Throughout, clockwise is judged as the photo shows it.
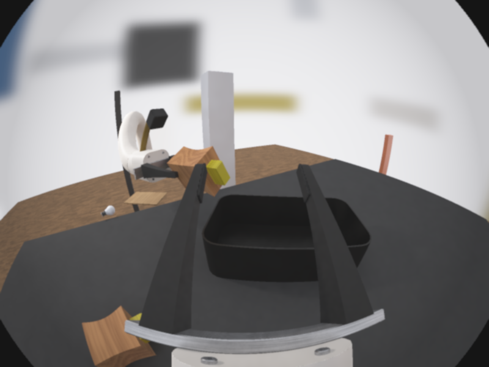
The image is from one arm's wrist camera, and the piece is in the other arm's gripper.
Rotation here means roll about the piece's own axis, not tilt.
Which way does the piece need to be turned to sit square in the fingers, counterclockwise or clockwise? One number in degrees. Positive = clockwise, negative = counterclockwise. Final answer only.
27

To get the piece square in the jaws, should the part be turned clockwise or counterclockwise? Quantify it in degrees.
clockwise, 27°
